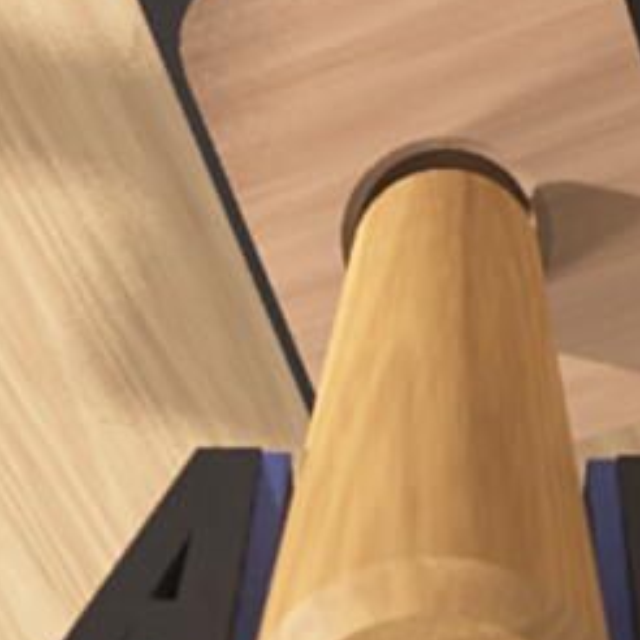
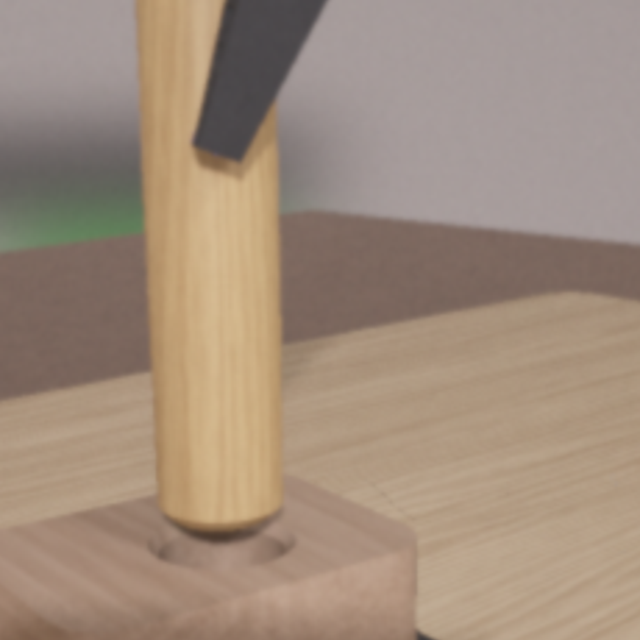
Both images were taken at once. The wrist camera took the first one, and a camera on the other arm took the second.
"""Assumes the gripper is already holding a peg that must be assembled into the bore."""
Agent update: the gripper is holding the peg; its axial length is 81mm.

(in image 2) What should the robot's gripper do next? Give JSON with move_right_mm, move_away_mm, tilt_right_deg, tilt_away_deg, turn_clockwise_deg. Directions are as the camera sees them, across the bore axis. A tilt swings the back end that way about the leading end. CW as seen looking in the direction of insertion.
{"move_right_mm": 0.0, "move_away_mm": 0.0, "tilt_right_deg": 0, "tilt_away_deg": 0, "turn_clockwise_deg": 0}
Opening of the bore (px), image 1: (446, 240)
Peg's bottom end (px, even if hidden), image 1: (446, 253)
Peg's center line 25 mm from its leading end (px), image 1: (443, 340)
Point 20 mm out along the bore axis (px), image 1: (445, 303)
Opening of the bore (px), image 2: (221, 541)
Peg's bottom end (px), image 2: (221, 512)
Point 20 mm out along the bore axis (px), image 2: (218, 417)
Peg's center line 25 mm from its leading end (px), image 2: (216, 355)
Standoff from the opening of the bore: 4.7 mm
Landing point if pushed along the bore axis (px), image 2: (221, 541)
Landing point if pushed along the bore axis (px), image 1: (446, 240)
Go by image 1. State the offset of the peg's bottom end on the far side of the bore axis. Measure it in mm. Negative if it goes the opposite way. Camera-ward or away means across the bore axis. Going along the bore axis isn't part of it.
0.0
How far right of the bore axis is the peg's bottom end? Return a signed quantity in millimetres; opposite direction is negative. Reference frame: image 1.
0.0
